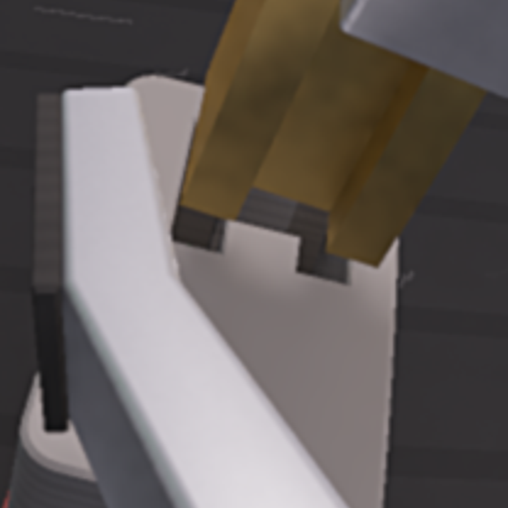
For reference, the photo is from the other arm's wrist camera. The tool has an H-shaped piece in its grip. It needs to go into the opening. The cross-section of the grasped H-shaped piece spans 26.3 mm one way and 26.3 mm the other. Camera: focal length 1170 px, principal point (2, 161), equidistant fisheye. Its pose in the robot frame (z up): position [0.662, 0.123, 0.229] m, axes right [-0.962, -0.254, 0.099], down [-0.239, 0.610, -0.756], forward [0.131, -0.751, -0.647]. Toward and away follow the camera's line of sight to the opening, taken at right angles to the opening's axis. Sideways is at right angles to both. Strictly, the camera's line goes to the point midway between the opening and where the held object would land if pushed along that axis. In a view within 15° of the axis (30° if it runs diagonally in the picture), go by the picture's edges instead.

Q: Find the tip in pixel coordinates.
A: (289, 165)
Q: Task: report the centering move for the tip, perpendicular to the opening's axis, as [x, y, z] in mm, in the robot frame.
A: [-0.8, -15.8, 1.1]
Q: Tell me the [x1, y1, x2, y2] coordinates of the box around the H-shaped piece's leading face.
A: [181, 79, 382, 262]
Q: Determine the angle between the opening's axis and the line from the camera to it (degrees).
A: 47°
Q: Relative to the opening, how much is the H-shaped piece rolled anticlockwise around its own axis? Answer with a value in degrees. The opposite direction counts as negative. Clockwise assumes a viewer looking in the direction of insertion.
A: 0
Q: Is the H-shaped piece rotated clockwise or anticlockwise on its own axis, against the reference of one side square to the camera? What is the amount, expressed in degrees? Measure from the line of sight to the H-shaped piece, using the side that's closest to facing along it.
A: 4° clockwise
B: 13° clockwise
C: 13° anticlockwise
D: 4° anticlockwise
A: C
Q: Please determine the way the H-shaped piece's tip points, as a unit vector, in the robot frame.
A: [0.10, -0.07, -0.99]
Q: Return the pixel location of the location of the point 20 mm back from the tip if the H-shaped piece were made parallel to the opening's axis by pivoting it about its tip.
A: (329, 46)
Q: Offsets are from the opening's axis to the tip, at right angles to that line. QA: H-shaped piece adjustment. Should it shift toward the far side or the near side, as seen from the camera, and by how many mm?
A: Far side, 16 mm
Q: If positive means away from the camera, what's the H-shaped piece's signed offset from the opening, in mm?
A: -16 mm
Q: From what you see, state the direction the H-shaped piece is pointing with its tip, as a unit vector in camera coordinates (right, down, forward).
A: [-0.18, 0.68, 0.71]
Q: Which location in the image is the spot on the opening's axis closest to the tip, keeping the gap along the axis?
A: (303, 91)
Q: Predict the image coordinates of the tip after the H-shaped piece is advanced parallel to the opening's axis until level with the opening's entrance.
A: (251, 271)
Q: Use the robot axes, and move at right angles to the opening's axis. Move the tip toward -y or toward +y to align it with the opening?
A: -y
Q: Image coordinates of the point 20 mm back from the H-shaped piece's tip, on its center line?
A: (345, 51)
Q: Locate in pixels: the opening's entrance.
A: (268, 196)
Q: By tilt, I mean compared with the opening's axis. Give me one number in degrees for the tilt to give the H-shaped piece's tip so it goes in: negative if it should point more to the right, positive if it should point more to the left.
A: -6°
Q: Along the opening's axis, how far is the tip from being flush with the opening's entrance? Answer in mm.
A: 21 mm
